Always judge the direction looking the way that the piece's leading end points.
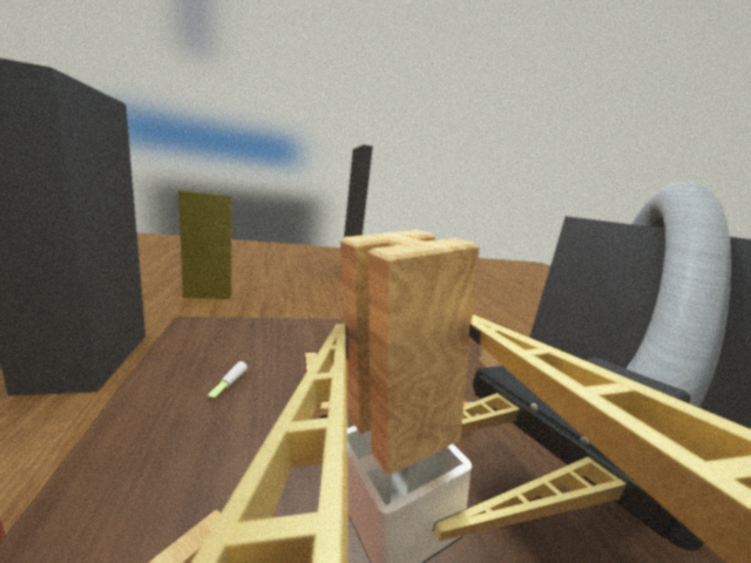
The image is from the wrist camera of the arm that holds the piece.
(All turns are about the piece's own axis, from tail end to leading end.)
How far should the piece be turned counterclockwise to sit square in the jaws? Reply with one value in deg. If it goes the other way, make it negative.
-23
